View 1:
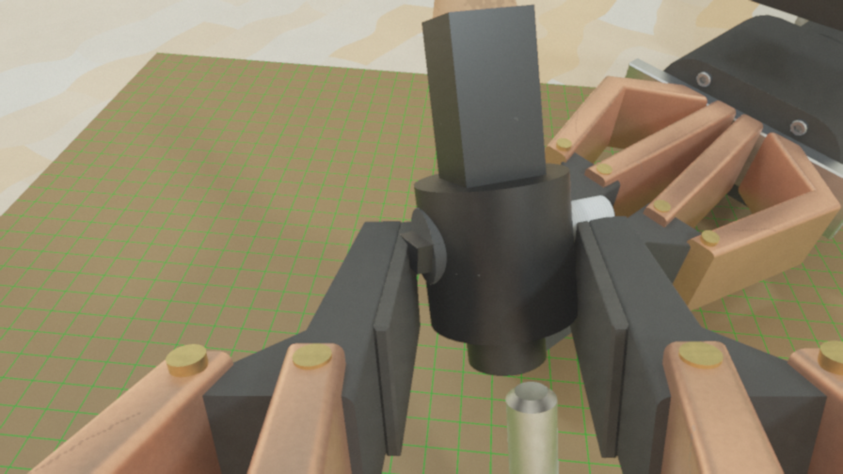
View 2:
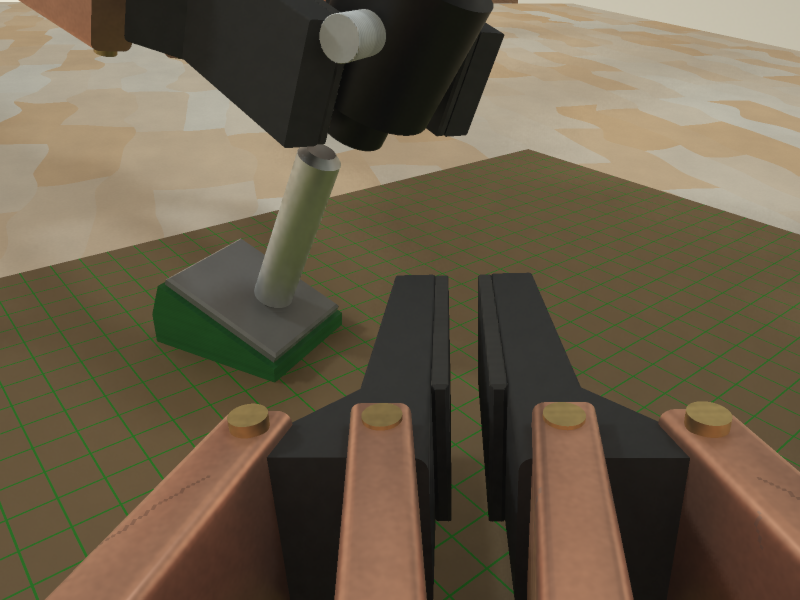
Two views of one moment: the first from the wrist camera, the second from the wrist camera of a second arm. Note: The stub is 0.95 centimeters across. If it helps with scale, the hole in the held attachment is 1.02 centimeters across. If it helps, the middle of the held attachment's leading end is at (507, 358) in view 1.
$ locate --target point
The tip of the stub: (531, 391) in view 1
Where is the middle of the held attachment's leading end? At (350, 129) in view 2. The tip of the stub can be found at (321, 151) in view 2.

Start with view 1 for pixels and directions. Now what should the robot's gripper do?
Tilt the held attachment's rear end 3° right and 5° to the near side, pivoting on its leading end. Shift the held attachment 4.1 mm right and 1.5 mm to the near side. Then slide it straight on.
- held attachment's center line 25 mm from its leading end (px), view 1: (495, 228)
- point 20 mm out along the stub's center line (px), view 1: (528, 293)
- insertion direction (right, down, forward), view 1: [0.08, 0.93, 0.35]
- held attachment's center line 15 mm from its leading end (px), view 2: (381, 65)
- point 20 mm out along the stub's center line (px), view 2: (352, 61)
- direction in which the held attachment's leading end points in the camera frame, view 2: [-0.44, 0.66, 0.61]
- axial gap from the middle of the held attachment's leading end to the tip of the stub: 6.1 mm
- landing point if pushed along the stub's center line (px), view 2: (341, 154)
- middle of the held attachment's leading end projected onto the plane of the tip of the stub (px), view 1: (508, 386)
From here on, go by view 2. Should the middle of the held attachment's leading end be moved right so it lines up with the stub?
no
